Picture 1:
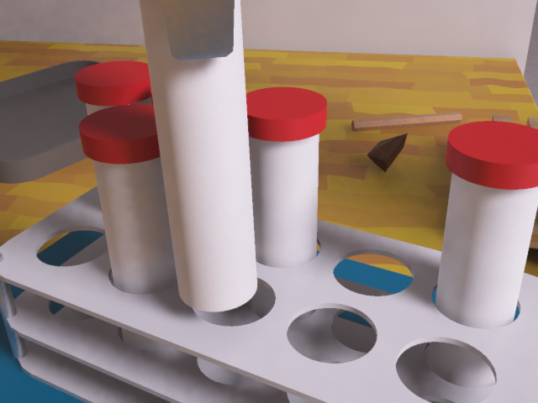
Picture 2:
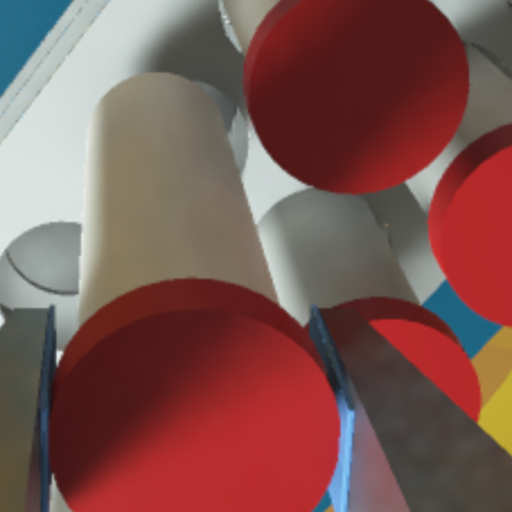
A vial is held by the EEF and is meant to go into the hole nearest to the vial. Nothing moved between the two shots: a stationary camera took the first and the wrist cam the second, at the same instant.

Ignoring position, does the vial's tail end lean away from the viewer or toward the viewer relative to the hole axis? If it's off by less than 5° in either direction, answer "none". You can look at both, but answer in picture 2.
none
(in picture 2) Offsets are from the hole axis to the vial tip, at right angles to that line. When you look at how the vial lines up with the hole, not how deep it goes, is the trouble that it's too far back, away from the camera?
No
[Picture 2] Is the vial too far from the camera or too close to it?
Too close to the camera, by 5 mm.
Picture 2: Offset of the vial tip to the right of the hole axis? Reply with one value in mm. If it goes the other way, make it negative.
-3
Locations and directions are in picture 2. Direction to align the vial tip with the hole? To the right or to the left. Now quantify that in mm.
3 mm right
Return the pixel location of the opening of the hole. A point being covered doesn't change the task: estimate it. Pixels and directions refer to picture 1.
(233, 298)
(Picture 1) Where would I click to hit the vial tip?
(218, 289)
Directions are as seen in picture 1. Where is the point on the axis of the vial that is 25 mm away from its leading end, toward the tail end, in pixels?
(211, 216)
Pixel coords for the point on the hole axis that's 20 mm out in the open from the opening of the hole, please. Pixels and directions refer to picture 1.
(230, 243)
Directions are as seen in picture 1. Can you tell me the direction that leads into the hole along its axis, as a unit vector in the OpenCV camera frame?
[0.02, 0.87, 0.49]
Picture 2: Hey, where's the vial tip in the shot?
(155, 138)
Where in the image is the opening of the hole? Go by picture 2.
(175, 150)
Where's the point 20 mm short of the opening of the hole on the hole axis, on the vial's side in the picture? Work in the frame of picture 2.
(182, 192)
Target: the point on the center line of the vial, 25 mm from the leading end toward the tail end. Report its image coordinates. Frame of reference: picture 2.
(162, 190)
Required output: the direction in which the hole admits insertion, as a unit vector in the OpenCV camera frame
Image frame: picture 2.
[0.00, -0.36, 0.93]
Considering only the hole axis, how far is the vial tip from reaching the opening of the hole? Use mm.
7 mm
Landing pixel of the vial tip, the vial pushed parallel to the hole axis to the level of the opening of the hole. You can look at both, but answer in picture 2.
(154, 125)
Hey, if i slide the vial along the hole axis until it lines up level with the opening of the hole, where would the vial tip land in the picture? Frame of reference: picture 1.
(219, 307)
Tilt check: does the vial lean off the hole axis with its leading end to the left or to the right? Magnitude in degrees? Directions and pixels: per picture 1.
1° right
